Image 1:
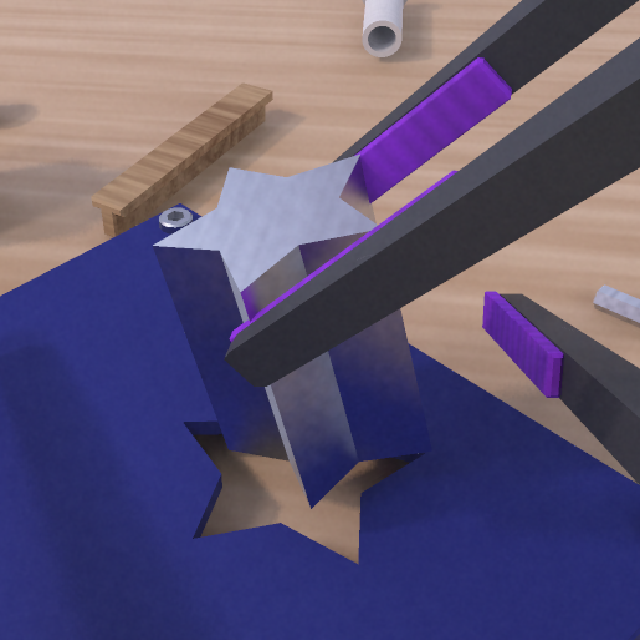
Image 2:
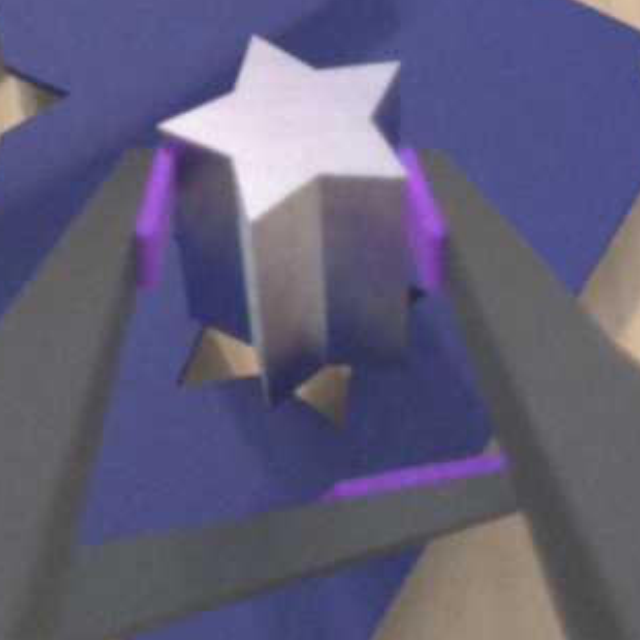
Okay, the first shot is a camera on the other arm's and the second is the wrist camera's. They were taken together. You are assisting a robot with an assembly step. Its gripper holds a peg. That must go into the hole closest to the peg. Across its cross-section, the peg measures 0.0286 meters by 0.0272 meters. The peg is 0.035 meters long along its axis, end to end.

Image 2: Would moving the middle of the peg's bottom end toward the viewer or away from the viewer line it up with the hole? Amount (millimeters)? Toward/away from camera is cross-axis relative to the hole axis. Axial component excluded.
Away, 5 mm

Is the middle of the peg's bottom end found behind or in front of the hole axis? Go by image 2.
In front

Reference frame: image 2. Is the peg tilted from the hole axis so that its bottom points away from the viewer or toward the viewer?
Toward

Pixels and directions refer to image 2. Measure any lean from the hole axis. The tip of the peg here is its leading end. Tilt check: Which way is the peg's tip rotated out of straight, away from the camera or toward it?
The tip is rotated 13° toward the camera.
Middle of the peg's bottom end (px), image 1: [333, 426]
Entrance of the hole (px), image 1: [294, 466]
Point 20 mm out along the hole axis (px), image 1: [292, 360]
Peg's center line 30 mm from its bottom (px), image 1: [282, 251]
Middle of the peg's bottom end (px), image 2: [306, 315]
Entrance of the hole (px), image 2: [287, 301]
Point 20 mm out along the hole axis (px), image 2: [282, 232]
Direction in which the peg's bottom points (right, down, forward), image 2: [0.06, 0.68, 0.73]
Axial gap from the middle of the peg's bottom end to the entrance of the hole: 7 mm
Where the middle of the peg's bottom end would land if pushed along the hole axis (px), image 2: [307, 336]
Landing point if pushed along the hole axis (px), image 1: [332, 459]
